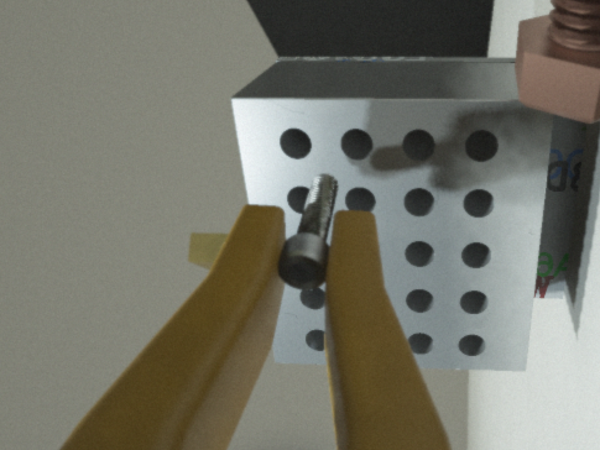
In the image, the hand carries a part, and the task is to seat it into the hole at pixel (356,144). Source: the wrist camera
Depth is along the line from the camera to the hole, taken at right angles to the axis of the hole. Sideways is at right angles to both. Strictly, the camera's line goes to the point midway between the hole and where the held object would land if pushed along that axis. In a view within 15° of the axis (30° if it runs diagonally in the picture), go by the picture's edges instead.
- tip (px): (325,184)
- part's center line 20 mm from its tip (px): (311,238)
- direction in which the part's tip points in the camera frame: [0.02, -0.62, 0.78]
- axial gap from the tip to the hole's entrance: 8.8 mm
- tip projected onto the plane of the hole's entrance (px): (333,169)
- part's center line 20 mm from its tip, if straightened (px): (304,225)

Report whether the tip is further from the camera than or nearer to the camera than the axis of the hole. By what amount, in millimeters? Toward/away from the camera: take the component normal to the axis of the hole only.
8.1 mm further

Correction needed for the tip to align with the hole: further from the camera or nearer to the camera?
nearer

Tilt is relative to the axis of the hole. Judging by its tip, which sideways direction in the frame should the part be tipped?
Right

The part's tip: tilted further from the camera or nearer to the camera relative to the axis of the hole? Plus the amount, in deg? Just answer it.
6 deg nearer

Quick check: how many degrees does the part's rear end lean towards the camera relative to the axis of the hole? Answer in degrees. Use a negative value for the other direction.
-6
